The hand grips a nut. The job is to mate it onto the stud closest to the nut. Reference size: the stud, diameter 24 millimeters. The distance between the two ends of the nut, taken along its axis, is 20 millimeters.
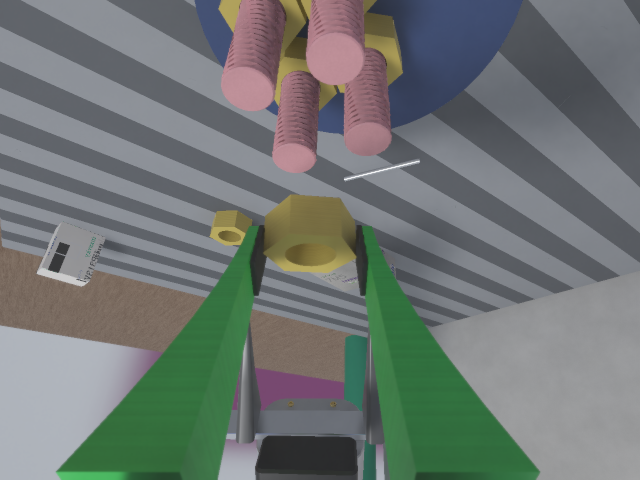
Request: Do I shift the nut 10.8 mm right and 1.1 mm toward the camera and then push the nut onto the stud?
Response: No. That move goes the wrong way. Swing the nut's back end 3 degrees left, pivoting on its leading end. Move the nut 10.8 mm left and 1.1 mm toward the camera. Then push it straight on.
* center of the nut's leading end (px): (310, 218)
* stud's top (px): (294, 159)
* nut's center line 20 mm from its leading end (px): (310, 254)
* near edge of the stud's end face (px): (294, 145)
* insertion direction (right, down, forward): [0.04, -0.87, 0.49]
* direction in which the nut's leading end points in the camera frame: [-0.01, -0.88, 0.48]
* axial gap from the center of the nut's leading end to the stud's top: 35.4 mm
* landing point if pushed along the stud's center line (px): (314, 162)
